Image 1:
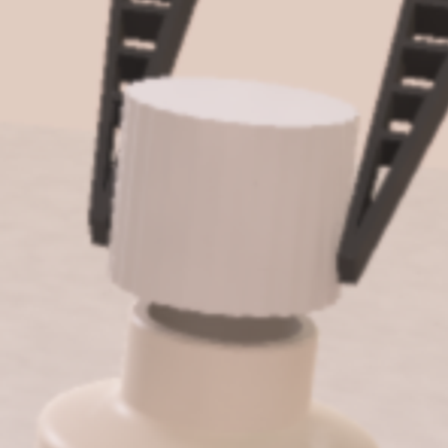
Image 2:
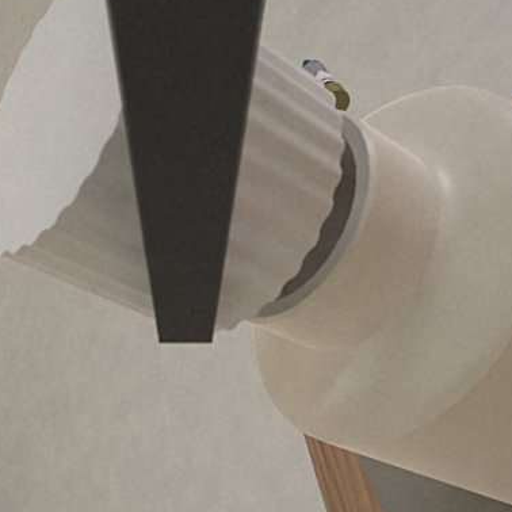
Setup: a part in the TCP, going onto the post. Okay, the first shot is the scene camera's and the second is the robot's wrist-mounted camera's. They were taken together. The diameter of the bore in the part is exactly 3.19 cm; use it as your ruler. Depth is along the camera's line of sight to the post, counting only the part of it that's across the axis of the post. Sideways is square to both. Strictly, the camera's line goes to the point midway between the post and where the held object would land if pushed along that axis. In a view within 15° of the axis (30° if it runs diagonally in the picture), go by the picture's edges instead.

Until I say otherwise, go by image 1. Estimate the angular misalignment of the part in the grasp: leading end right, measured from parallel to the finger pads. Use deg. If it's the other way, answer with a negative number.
0

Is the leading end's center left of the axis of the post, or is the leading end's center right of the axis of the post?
Left

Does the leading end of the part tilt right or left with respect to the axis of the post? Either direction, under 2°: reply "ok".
ok

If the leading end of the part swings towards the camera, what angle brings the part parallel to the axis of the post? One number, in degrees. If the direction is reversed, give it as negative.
-1

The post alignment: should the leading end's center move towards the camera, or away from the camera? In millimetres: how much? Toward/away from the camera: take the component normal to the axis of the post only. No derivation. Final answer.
Away, 2.5 mm
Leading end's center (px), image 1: (223, 283)
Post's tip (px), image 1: (224, 317)
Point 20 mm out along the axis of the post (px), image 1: (238, 196)
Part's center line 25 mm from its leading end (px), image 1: (239, 129)
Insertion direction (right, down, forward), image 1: [-0.12, 0.99, 0.11]
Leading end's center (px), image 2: (239, 205)
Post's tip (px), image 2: (285, 214)
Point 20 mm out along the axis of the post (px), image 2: (172, 154)
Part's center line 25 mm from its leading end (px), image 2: (86, 121)
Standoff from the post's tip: 6.3 mm
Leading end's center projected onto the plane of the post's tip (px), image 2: (272, 222)
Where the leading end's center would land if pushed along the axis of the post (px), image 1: (219, 321)

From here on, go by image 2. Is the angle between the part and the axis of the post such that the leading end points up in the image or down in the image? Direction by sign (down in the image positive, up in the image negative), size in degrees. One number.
1

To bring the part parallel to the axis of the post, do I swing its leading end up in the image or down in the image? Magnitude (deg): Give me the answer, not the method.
Up, 1°

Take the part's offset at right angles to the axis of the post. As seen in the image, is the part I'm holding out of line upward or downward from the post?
downward

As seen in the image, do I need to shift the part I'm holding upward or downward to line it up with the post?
upward

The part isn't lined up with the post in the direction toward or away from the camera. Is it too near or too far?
Too far
